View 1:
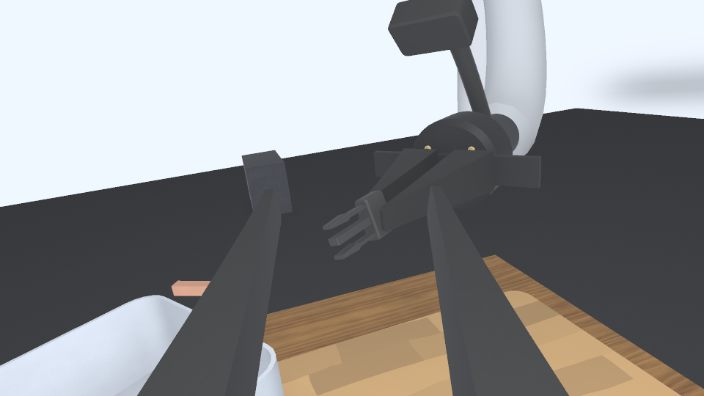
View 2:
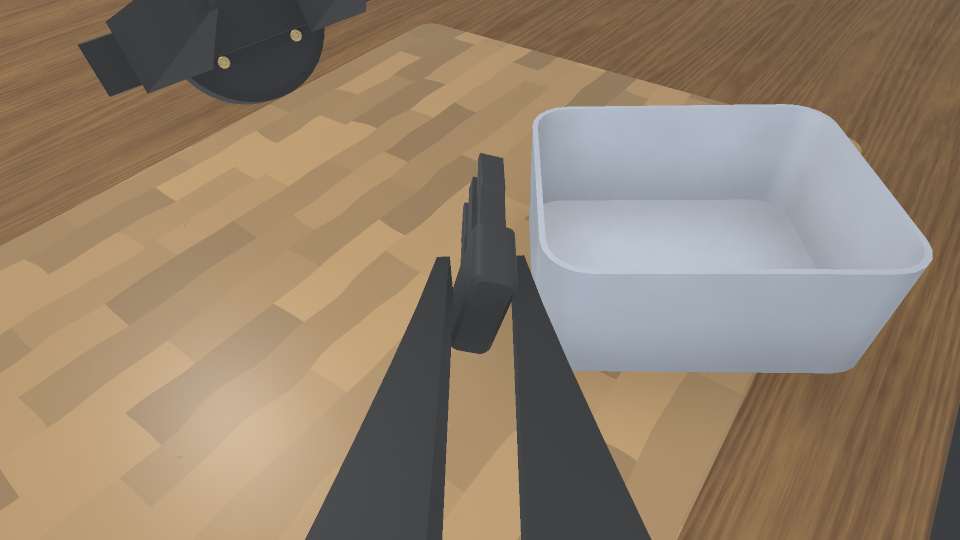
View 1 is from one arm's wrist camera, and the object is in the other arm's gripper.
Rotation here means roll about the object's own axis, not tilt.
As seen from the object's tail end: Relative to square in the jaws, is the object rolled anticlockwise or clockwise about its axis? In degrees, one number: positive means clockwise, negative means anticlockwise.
17
